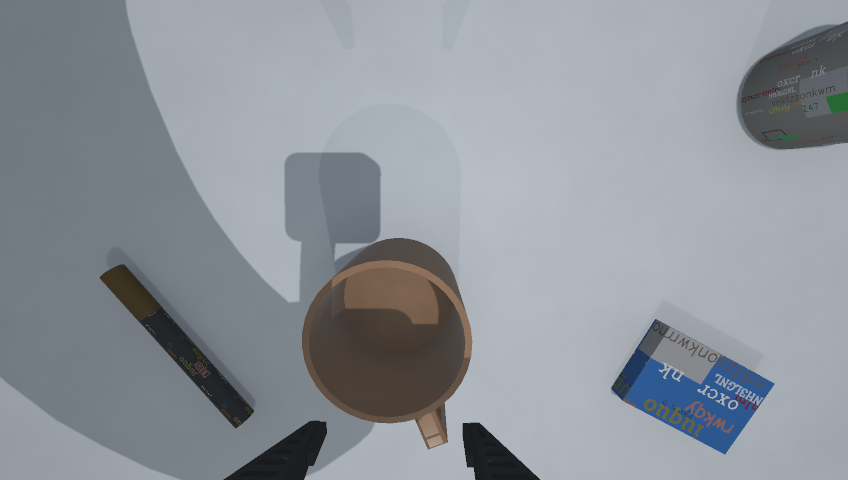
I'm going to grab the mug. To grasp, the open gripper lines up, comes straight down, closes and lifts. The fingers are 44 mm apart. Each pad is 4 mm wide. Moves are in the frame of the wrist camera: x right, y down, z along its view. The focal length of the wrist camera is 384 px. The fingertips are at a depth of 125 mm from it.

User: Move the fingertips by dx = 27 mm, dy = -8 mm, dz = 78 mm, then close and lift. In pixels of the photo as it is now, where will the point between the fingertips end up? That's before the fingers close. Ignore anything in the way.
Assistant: [456, 340]

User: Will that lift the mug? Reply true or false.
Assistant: true

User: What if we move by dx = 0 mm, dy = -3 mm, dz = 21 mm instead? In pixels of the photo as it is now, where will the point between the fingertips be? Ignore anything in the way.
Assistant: [398, 393]

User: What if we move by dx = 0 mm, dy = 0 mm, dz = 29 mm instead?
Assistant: [400, 392]

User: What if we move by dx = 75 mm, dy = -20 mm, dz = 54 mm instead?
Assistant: [564, 328]

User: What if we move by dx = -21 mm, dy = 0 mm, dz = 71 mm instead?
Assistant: [364, 360]

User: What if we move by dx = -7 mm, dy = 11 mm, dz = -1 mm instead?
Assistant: [371, 464]

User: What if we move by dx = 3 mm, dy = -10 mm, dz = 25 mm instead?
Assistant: [407, 371]

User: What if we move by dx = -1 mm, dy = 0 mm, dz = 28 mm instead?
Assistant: [398, 393]

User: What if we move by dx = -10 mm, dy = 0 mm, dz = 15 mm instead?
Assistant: [369, 407]
